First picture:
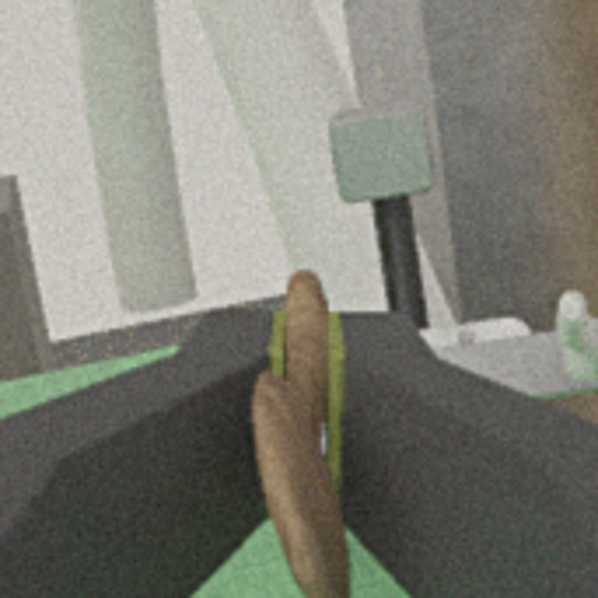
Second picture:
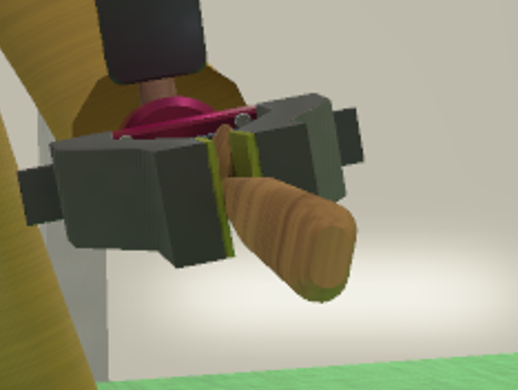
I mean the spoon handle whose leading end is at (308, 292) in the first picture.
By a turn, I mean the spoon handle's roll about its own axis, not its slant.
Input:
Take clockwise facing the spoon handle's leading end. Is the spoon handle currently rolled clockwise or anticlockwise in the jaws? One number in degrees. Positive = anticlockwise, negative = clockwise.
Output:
-21
